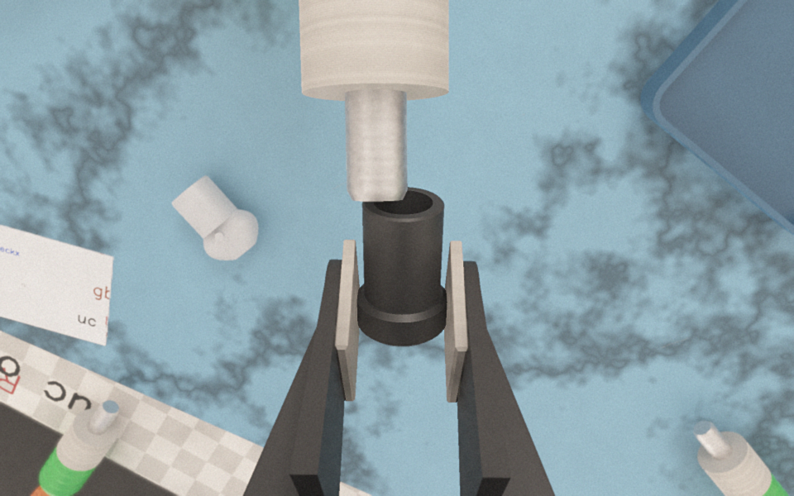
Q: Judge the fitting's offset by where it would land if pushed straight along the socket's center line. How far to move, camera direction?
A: 3.2 mm away from the camera.

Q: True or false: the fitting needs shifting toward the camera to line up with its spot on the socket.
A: False

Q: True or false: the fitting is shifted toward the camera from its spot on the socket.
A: True

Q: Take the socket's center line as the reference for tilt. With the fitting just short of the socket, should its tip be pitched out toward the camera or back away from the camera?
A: Back away from the camera

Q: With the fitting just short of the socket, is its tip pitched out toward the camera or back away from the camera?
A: Out toward the camera

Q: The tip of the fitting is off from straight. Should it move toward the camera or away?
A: away

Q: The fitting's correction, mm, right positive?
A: 4.5 mm

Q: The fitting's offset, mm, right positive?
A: -4.5 mm
